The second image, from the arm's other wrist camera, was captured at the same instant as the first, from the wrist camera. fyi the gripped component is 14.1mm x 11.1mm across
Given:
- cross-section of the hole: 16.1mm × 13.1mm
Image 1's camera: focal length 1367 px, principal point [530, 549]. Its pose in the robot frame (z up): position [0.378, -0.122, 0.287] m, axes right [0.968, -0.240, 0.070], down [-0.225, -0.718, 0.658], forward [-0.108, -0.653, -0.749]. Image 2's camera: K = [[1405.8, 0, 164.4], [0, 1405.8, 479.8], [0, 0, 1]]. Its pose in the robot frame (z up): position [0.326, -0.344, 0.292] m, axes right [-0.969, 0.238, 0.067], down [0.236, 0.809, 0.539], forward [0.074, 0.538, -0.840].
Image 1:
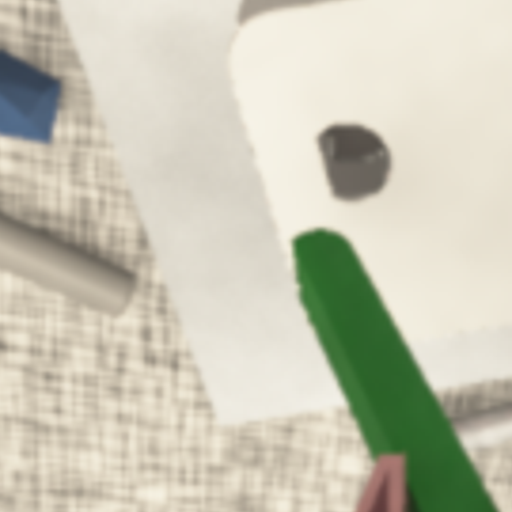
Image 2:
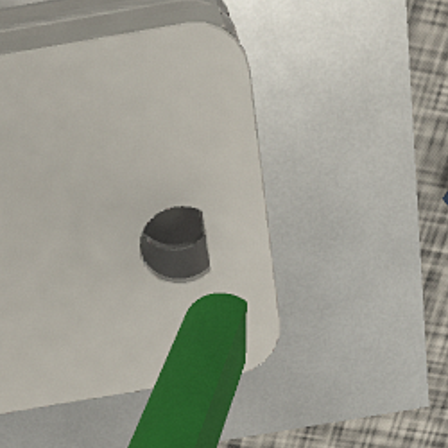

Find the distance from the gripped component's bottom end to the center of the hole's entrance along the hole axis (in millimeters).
37 mm
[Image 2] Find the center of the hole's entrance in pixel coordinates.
[181, 246]
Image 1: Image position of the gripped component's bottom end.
[316, 264]
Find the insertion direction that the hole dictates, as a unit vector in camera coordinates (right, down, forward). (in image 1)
[-0.07, -0.66, 0.75]
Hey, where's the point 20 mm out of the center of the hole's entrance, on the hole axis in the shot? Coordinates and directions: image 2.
[189, 289]
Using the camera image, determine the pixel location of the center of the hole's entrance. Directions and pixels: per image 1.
[349, 162]
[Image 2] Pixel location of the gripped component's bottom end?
[224, 328]
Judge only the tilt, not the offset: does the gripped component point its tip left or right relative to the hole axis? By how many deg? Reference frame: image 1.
Left, 15.4°
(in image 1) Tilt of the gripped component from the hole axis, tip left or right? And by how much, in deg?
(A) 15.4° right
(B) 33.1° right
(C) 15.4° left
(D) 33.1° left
C
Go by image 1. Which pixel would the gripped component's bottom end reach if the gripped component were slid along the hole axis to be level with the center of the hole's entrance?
[325, 167]
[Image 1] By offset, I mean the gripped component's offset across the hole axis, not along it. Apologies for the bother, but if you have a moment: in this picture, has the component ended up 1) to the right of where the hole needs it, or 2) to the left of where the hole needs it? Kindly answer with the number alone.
2
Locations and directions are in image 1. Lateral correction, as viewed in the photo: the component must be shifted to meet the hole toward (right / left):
Right
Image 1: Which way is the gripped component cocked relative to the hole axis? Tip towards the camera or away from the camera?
Away
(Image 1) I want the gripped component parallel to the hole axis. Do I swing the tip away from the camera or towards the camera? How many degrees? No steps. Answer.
Towards, 3.9°
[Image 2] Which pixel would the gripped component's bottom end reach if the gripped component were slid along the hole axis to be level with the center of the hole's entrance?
[204, 242]
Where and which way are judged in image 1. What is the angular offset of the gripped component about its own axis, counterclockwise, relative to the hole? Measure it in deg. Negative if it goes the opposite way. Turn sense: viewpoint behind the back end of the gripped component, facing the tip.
-8.1
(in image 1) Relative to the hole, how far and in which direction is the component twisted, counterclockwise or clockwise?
It's twisted 8.1° clockwise.
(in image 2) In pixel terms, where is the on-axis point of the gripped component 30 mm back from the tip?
[190, 416]
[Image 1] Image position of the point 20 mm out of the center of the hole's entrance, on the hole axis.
[345, 211]
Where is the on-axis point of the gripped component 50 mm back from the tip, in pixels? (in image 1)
[394, 419]
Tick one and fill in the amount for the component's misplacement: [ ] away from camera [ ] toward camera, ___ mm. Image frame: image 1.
Away from camera, 1 mm
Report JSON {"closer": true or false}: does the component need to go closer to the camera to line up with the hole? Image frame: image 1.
{"closer": true}
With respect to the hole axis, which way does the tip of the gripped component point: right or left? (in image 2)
Right
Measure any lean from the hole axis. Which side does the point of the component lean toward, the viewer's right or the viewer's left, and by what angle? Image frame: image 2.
The viewer's right, 15.7°
